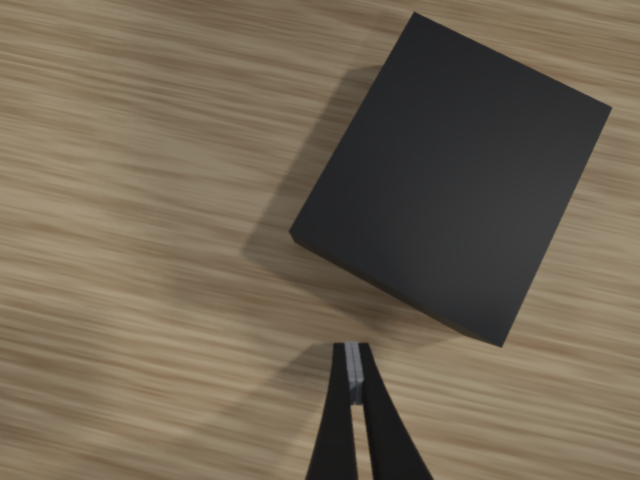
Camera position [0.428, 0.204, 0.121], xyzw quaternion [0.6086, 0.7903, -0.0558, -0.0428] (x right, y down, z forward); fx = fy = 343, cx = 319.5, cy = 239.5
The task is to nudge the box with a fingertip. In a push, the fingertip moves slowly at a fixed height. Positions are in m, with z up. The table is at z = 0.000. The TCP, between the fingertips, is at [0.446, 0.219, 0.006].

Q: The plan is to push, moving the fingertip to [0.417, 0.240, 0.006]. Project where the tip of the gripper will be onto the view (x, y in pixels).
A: [434, 284]

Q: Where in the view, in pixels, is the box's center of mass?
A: [440, 180]

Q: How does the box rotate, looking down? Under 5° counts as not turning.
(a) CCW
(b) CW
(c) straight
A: a
